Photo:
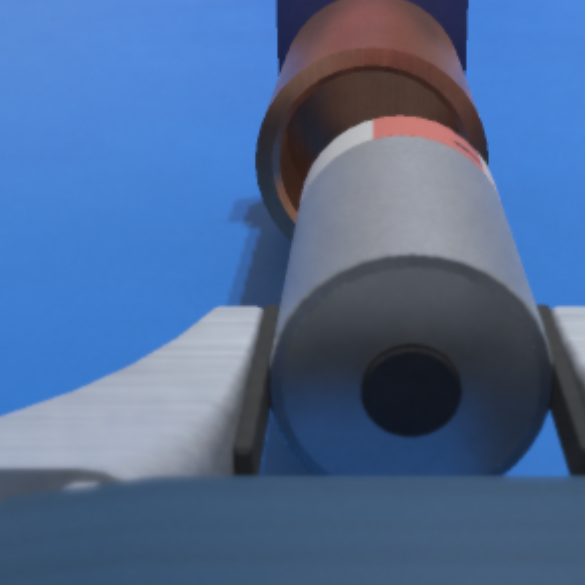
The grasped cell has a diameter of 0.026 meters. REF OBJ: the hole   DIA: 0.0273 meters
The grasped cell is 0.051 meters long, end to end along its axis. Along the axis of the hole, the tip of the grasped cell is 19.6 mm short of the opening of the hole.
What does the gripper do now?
Shift the grasped cell 3.5 mm left and 0.9 mm closer to the camera. Then push it straight in.
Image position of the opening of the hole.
[371, 165]
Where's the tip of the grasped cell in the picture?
[399, 212]
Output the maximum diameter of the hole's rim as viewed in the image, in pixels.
185 px
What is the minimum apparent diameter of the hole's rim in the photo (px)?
178 px
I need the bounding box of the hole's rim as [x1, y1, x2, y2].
[279, 73, 464, 251]
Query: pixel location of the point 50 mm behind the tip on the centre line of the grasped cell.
[410, 387]
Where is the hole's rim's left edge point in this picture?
[279, 168]
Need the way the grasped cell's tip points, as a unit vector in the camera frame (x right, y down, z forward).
[0.00, -0.40, 0.92]
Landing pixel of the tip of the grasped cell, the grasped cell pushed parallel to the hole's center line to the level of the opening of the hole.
[396, 170]
